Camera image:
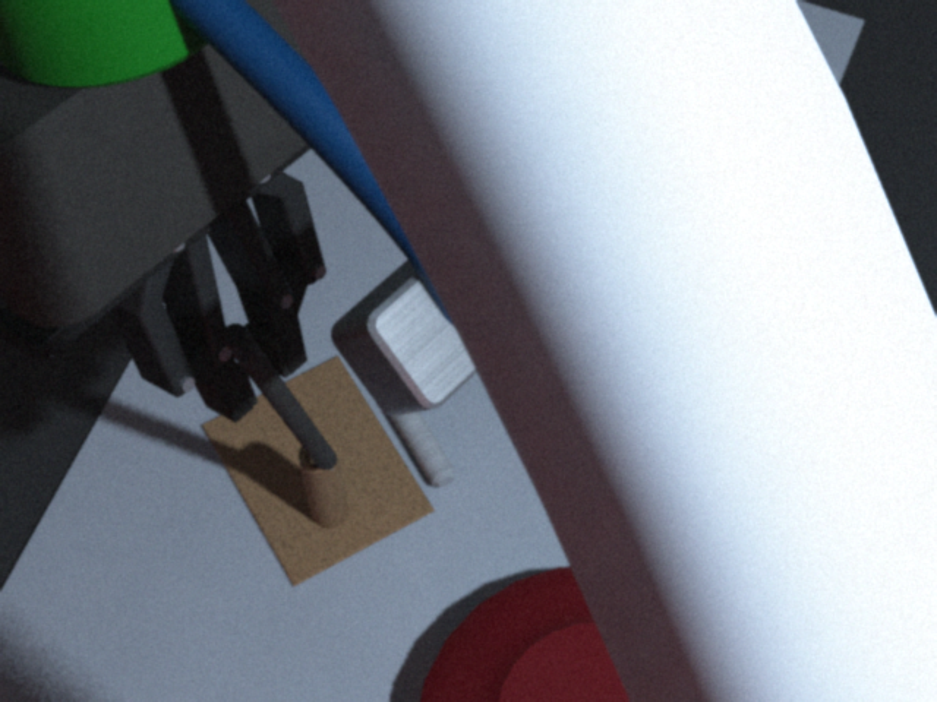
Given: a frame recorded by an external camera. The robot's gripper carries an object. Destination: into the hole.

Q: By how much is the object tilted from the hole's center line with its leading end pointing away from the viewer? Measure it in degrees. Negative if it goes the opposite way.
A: 5

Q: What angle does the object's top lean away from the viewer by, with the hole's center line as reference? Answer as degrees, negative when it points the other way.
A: -5

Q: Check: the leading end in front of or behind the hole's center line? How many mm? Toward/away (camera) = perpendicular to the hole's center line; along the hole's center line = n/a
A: In front, 6.6 mm

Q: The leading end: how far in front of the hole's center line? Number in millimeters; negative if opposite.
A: 6.6

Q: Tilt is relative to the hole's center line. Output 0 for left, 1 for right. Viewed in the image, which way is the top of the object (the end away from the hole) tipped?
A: 0

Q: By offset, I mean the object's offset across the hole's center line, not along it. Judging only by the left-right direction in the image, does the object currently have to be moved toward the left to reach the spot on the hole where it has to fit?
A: Yes

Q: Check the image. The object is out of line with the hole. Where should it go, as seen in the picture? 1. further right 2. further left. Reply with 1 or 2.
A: 2
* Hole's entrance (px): [318, 455]
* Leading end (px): [333, 468]
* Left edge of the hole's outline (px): [305, 457]
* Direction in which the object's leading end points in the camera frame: [0.16, 0.37, 0.92]
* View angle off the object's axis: 23°
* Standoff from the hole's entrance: 0.2 mm
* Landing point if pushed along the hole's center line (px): [333, 469]
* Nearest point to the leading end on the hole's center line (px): [318, 454]
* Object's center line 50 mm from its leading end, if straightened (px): [320, 405]
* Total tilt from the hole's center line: 11°
